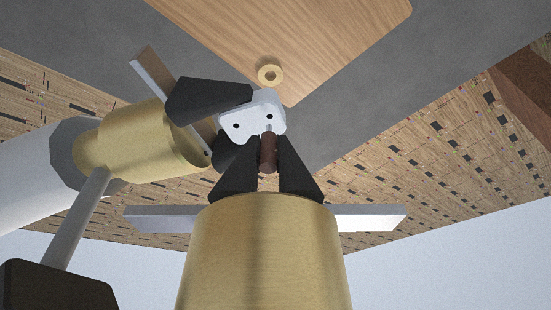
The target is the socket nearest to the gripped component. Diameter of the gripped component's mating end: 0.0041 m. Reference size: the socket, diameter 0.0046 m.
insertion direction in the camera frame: [-0.01, -0.75, 0.67]
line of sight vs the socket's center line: 39.2°
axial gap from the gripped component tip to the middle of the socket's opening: 6 mm
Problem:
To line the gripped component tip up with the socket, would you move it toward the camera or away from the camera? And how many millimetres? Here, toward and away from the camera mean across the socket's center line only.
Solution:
toward, 4 mm
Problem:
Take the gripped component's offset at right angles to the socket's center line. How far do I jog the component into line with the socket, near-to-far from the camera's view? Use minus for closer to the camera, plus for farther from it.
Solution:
-4 mm
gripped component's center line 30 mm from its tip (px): (268, 158)
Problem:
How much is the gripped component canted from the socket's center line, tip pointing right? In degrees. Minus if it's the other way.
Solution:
0.1
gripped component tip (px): (269, 126)
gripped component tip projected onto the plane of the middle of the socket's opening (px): (269, 120)
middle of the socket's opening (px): (269, 116)
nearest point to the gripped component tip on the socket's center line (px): (269, 122)
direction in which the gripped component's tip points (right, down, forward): [-0.01, -0.72, 0.69]
